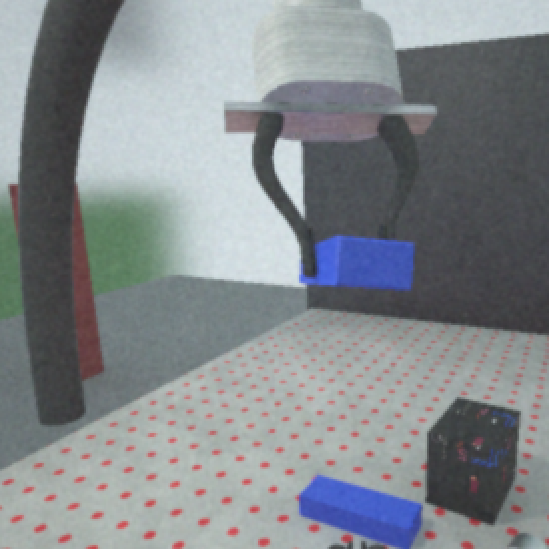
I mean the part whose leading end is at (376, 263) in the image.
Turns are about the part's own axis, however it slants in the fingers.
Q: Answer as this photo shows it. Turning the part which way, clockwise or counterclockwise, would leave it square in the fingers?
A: Counterclockwise

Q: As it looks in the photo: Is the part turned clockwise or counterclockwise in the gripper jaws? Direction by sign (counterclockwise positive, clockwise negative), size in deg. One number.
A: -8

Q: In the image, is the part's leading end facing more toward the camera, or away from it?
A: Toward
